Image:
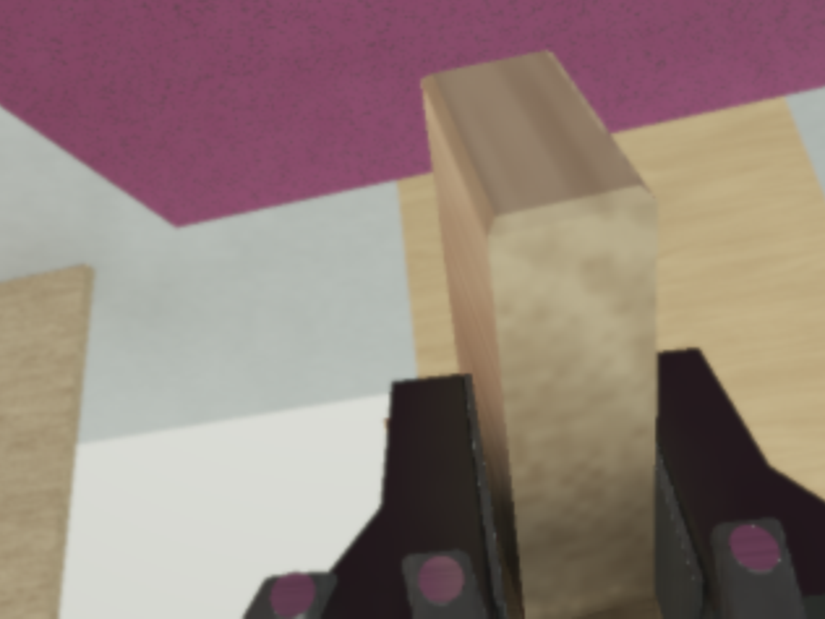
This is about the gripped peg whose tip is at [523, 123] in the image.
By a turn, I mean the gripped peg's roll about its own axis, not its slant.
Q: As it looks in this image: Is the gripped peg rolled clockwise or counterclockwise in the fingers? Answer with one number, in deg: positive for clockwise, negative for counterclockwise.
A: -8
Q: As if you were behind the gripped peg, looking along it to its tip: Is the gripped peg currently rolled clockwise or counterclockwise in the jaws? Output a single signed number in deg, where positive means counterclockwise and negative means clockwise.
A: -8
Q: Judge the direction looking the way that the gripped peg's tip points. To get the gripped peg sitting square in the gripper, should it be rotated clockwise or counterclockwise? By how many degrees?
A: counterclockwise, 8 degrees
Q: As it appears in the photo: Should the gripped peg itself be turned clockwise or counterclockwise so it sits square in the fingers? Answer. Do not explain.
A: clockwise
